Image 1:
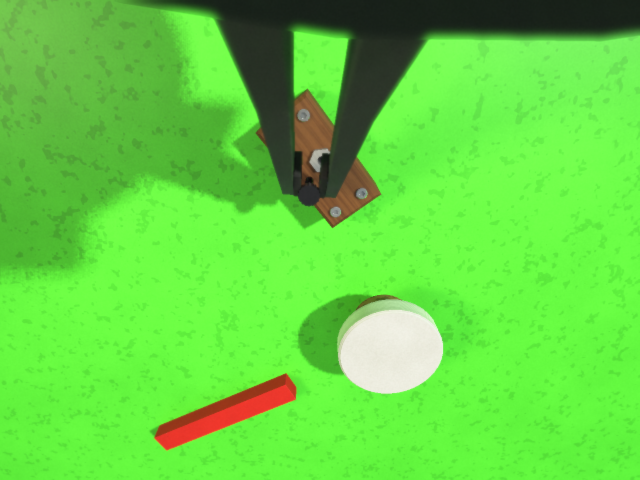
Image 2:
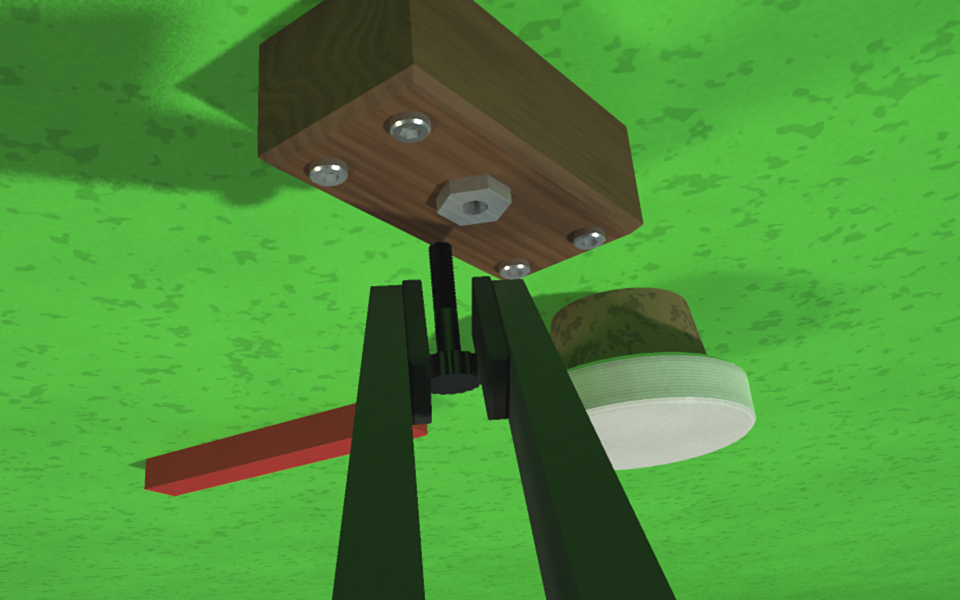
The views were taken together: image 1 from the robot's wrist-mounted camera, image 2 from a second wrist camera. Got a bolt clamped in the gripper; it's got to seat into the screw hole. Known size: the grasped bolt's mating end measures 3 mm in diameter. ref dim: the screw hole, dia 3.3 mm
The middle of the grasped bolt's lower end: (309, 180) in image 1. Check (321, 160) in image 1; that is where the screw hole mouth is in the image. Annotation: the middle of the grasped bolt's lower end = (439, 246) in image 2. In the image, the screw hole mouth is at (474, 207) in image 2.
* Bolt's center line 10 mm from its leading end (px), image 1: (309, 188)
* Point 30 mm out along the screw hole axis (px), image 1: (323, 184)
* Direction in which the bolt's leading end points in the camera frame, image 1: [-0.02, -0.41, 0.91]
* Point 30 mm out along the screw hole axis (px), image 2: (497, 454)
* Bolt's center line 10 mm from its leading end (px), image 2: (446, 320)
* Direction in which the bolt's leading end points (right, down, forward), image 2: [-0.09, -0.91, 0.41]
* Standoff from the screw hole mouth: 1.2 mm
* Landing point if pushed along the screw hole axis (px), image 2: (439, 238)
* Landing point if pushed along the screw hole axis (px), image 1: (309, 179)

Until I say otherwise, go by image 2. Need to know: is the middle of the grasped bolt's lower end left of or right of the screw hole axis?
Left

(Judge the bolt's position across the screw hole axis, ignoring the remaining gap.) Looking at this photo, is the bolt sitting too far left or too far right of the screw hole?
It's sitting too far left.

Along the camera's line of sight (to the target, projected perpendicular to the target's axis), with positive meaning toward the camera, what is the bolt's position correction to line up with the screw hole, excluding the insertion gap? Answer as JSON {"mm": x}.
{"mm": 6.8}

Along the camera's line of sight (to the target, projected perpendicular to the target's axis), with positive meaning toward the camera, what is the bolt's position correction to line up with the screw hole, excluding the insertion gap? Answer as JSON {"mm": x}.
{"mm": 6.8}
